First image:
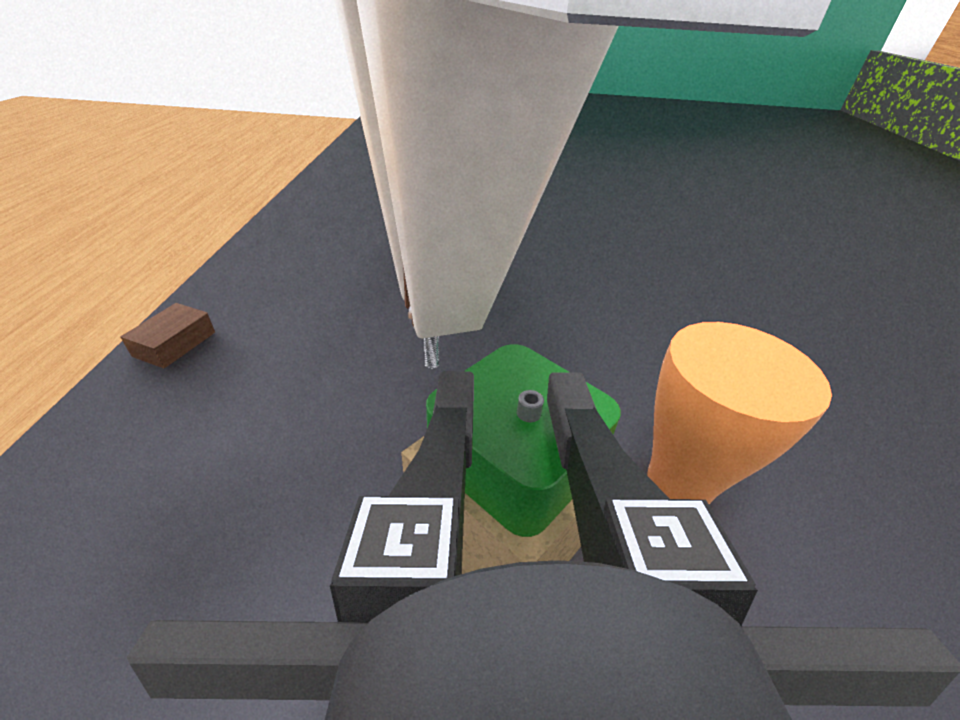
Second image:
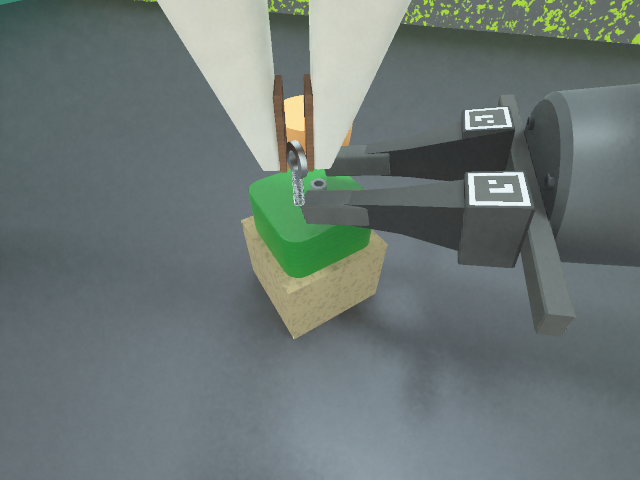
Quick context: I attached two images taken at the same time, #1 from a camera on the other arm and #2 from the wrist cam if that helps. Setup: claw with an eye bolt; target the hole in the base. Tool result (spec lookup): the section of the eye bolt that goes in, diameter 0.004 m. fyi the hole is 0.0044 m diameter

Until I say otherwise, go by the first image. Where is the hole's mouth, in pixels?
(531,398)
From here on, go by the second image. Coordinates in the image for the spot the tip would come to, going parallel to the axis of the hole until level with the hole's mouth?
(300,227)
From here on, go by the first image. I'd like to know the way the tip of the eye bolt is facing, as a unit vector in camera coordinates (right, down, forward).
[-0.05, 0.76, 0.65]
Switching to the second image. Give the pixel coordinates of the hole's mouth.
(318,183)
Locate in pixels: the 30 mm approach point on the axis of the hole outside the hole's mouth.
(319,121)
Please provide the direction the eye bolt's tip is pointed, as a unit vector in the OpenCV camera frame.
[-0.01, 0.68, 0.74]
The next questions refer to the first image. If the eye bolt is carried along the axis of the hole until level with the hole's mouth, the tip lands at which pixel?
(432,395)
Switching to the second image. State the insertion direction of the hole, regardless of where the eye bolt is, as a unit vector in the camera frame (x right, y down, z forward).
[-0.01, 0.68, 0.73]
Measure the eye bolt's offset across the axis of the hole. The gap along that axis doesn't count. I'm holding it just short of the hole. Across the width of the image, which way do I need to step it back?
To the right.
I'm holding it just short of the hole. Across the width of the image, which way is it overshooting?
To the left.
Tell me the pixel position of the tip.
(299,203)
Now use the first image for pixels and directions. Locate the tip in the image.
(432,364)
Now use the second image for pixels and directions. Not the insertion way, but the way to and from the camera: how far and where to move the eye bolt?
28.9 mm farther from the camera
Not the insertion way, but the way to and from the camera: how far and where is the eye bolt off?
28.9 mm too close to the camera
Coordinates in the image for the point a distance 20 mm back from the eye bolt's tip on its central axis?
(296,156)
